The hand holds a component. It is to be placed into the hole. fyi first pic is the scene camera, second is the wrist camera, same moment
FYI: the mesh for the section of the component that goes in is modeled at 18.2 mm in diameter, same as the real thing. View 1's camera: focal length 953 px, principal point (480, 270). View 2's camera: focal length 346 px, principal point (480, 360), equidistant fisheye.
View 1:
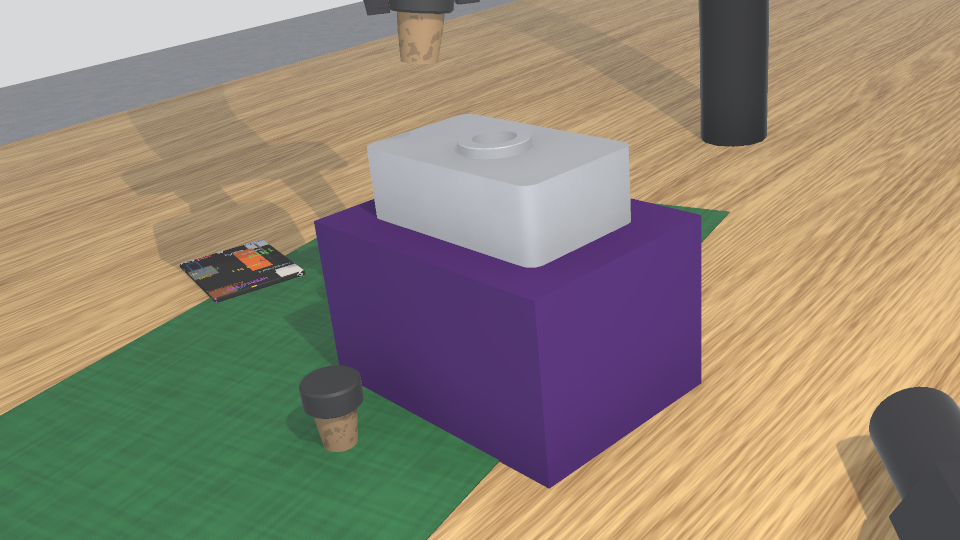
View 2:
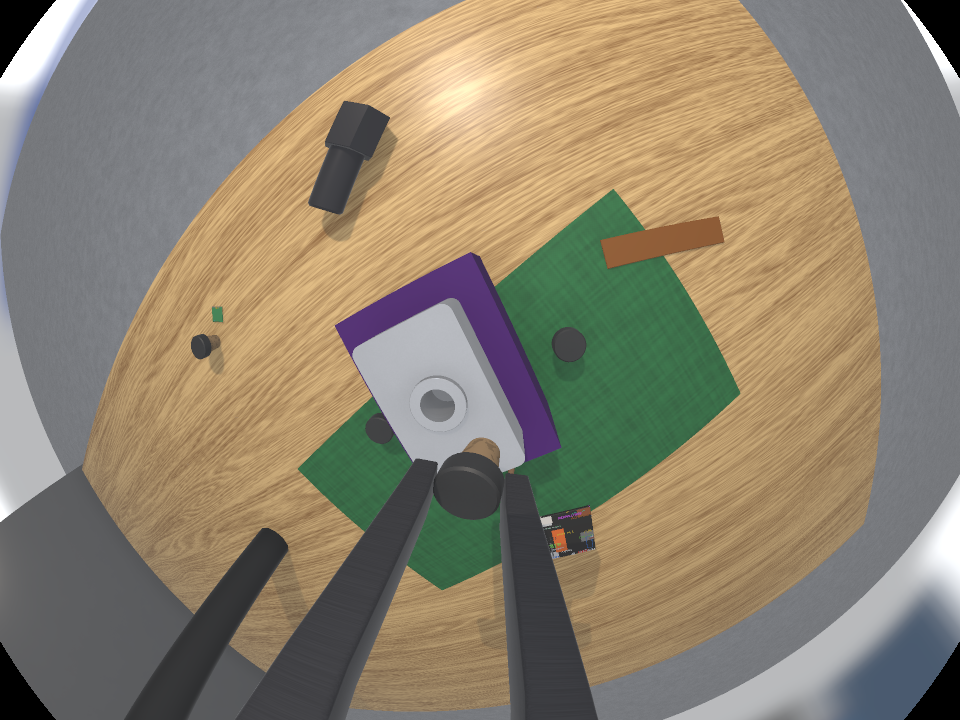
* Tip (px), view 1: (419, 61)
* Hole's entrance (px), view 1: (494, 137)
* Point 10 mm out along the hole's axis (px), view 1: (492, 113)
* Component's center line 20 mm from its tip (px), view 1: (420, 9)
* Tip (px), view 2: (483, 452)
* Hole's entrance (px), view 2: (437, 406)
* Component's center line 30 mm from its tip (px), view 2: (465, 495)
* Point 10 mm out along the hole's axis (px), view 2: (433, 413)
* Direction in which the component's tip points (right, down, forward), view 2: [0.23, -0.30, 0.93]
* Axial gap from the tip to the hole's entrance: 34 mm
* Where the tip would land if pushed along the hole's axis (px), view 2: (487, 419)
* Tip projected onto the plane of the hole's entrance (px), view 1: (429, 144)

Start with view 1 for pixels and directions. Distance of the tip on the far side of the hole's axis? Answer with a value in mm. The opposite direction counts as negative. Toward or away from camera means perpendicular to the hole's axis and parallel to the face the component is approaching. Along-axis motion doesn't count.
0

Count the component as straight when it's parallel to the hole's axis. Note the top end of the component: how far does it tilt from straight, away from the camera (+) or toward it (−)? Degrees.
5°

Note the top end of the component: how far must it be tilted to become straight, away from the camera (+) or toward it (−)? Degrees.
-5°

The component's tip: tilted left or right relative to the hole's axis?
Left

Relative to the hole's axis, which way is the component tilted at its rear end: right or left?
Right

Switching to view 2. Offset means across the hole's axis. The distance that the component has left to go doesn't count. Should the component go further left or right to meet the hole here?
left

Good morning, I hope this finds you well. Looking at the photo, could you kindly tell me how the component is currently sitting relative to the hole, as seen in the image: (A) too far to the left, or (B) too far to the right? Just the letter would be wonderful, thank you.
B
